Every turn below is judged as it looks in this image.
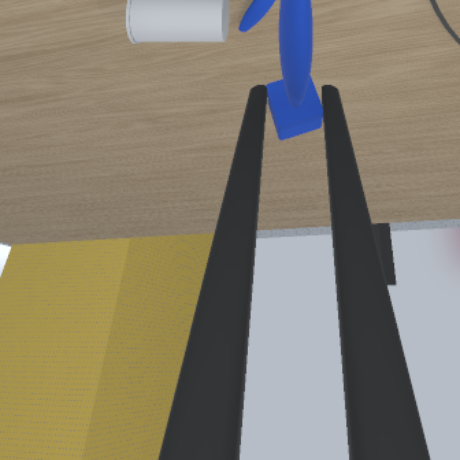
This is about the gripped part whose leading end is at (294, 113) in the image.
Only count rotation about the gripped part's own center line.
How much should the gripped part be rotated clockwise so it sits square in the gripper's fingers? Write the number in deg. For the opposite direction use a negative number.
18
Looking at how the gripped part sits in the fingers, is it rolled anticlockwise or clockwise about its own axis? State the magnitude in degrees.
18° anticlockwise
